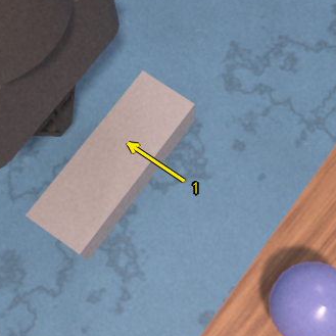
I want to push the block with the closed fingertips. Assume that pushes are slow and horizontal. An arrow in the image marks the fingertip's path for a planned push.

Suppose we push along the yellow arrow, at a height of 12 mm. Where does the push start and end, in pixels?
From (183, 180) to (128, 144)

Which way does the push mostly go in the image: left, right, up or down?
left

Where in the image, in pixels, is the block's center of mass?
(115, 164)

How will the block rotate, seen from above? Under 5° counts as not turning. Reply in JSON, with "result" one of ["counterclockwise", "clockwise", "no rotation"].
{"result": "counterclockwise"}
